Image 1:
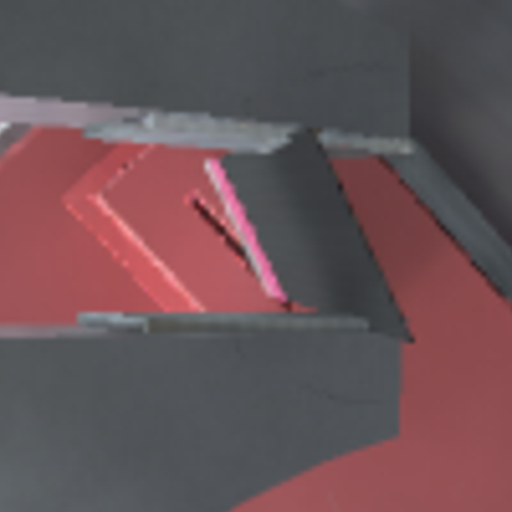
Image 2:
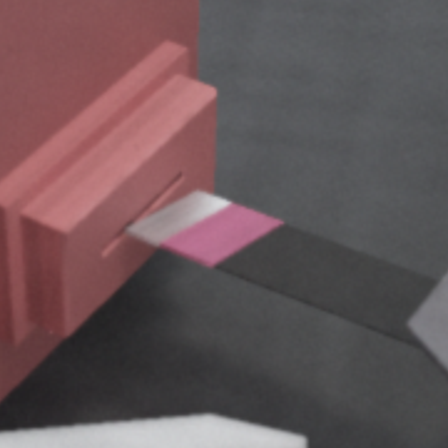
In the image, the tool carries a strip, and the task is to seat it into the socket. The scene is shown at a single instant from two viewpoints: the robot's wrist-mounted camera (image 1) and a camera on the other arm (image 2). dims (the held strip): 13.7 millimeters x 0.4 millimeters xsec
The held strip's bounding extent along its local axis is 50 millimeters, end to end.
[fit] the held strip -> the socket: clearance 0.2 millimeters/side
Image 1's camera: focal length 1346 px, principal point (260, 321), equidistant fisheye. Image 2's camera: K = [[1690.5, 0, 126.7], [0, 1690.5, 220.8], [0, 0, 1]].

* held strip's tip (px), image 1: (237, 227)
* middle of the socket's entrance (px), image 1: (242, 251)
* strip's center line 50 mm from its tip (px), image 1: (362, 236)
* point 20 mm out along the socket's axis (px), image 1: (285, 252)
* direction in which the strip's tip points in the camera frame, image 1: [-0.16, -0.08, 0.98]
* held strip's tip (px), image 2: (162, 211)
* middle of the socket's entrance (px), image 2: (145, 211)
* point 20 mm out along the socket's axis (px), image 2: (326, 286)
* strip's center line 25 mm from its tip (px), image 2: (389, 297)
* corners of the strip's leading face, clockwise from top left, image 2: (125, 228), (197, 190), (196, 194), (124, 232)
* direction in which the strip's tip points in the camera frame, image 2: [-0.83, -0.32, 0.46]
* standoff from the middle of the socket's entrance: 0.5 mm
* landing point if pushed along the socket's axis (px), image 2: (157, 209)
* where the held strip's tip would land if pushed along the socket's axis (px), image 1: (236, 227)

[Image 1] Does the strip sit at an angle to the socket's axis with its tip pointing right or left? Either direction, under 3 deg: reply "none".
none

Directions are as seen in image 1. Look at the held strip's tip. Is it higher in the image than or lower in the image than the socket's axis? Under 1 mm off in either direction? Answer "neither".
higher

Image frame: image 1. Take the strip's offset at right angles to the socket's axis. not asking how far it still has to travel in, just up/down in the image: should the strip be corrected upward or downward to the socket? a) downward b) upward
a

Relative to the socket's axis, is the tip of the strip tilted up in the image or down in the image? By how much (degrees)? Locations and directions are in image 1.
up, 1 deg

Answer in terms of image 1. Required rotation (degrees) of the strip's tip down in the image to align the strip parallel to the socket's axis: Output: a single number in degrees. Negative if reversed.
1

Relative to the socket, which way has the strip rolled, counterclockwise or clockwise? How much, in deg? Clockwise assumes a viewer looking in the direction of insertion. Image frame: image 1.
clockwise, 17 deg

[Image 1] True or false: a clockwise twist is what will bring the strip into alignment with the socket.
False

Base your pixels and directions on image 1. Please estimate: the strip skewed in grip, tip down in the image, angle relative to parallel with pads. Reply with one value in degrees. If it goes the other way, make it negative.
-2

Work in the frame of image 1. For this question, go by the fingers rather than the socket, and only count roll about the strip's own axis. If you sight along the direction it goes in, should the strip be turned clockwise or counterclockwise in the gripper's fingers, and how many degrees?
Clockwise, 28 degrees

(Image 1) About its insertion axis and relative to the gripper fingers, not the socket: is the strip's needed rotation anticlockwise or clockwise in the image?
clockwise

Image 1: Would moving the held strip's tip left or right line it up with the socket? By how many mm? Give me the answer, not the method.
right, 0.6 mm
